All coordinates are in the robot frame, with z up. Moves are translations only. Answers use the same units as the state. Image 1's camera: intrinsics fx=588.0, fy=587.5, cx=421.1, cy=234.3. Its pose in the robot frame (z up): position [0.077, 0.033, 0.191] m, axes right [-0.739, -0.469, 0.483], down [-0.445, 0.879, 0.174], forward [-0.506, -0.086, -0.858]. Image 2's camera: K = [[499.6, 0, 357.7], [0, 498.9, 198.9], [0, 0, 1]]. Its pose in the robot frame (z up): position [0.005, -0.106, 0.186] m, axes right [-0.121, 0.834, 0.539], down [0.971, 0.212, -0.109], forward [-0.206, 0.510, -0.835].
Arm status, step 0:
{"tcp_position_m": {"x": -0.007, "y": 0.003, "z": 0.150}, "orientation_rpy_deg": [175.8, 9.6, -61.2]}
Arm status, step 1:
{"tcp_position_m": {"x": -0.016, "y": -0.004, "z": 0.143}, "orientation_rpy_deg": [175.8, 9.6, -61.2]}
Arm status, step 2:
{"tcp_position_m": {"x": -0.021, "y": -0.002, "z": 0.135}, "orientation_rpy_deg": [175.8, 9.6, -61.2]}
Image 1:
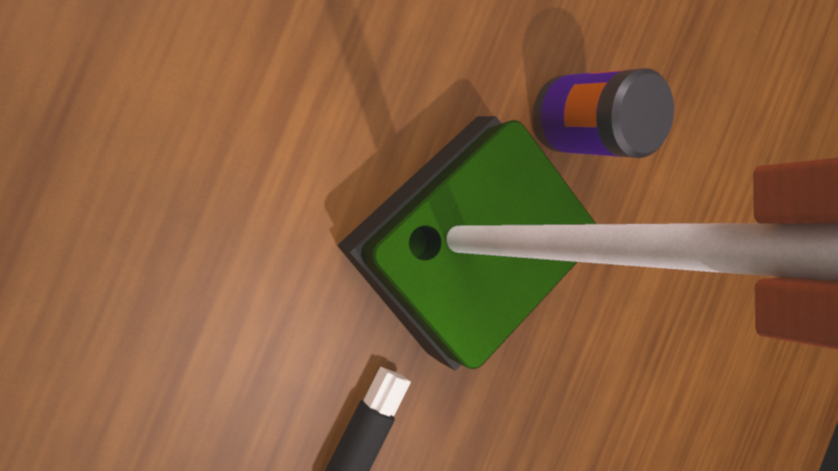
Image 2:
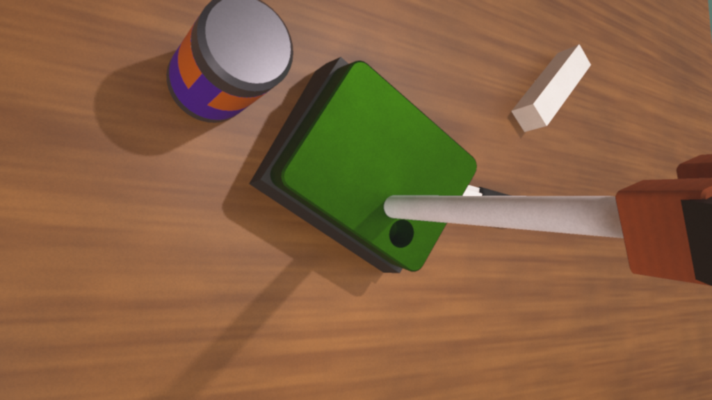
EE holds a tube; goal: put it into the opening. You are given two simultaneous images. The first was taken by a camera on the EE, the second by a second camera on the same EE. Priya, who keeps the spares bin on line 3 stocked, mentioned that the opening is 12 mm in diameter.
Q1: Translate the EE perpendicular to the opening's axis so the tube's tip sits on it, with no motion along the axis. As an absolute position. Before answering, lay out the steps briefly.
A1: Now at {"x": -0.021, "y": -0.002, "z": 0.135}
Move by {"x": 0.010, "y": 0.007, "z": -0.002}
x: -0.021 + 0.010 = -0.011
y: -0.002 + 0.007 = 0.005
z: 0.135 - 0.002 = 0.133
=> {"x": -0.011, "y": 0.005, "z": 0.133}

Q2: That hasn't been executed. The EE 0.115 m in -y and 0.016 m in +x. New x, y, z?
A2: {"x": -0.005, "y": -0.117, "z": 0.135}
